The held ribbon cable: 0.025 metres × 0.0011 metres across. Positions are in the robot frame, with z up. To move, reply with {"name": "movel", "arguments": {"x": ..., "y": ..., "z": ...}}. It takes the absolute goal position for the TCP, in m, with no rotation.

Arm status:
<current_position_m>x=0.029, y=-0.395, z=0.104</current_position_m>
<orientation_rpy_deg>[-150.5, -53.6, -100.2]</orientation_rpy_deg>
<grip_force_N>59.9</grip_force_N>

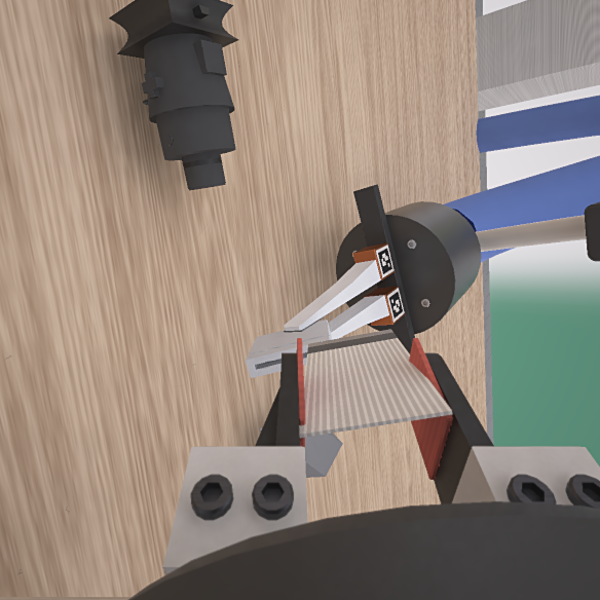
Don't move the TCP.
{"name": "movel", "arguments": {"x": 0.029, "y": -0.395, "z": 0.104}}
